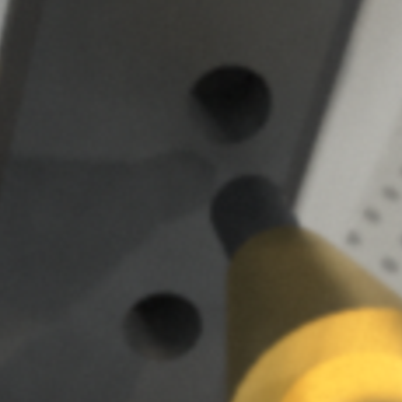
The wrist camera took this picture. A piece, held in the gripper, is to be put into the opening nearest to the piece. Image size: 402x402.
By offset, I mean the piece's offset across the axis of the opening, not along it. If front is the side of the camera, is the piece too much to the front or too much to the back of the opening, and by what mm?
Too much to the back, 7.0 mm.

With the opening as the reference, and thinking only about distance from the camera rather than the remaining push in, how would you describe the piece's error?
Further from the camera than the target

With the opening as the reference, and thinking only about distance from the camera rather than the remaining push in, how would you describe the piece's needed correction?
Closer to the camera

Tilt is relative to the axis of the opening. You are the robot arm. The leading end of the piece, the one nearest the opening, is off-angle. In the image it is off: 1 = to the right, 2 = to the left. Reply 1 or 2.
2

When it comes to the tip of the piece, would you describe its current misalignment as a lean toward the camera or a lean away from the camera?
Toward

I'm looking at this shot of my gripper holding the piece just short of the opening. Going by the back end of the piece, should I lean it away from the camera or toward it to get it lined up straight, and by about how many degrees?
Toward the camera, 3°
